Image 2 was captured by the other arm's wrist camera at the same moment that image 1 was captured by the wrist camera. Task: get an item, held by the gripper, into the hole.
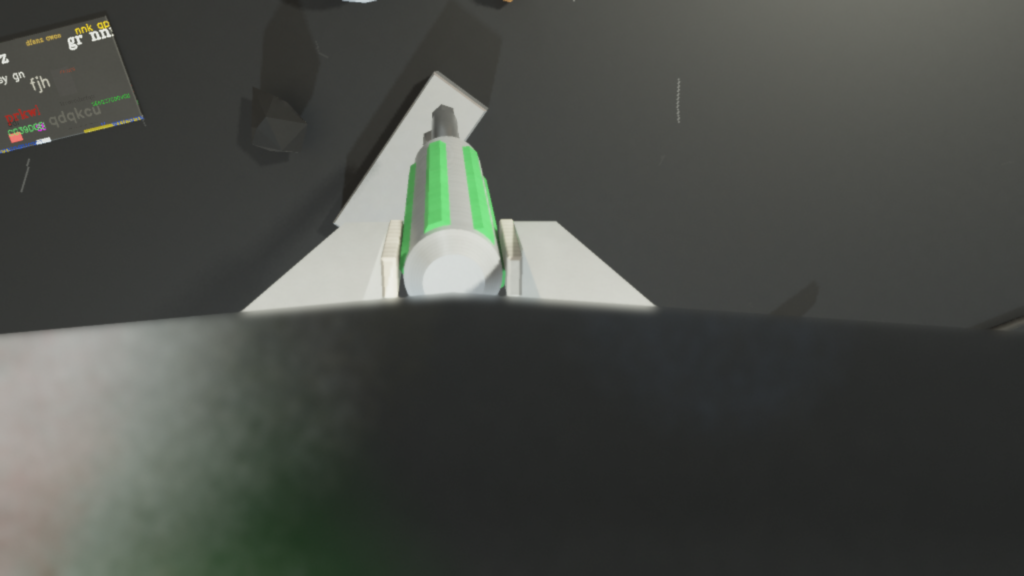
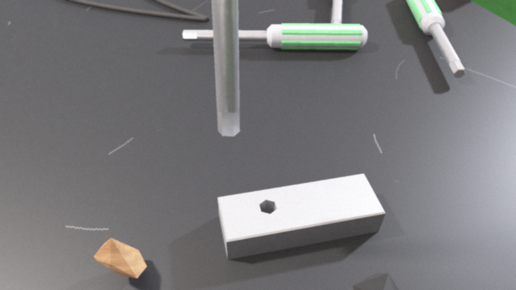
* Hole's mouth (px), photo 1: [432, 140]
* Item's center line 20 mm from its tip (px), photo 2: [227, 79]
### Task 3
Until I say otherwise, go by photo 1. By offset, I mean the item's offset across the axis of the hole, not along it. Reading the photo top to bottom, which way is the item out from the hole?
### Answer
Toward the top
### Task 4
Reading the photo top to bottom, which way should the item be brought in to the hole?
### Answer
Toward the bottom
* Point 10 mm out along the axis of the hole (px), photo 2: [268, 191]
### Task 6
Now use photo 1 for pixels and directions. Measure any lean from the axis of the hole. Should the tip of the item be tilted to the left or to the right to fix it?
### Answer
The tip should be tilted to the right.
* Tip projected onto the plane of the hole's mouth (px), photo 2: [232, 213]
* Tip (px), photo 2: [228, 132]
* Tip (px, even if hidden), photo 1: [444, 115]
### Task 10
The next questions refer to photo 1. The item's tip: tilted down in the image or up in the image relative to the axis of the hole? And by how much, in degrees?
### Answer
7° up
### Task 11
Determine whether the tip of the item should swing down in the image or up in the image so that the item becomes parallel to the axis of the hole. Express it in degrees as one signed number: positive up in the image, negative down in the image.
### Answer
-7
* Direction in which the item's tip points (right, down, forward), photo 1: [-0.09, -0.40, 0.91]
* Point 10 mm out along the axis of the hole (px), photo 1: [429, 143]
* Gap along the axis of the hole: 46 mm
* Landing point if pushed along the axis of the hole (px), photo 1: [455, 105]
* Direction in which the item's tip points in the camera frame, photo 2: [-0.01, 0.82, 0.57]
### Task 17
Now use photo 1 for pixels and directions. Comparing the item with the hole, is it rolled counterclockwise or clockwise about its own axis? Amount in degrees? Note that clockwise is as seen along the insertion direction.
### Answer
16° counterclockwise
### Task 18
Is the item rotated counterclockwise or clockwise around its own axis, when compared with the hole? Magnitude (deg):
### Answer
16° counterclockwise
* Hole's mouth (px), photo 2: [268, 206]
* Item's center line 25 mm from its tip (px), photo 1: [445, 134]
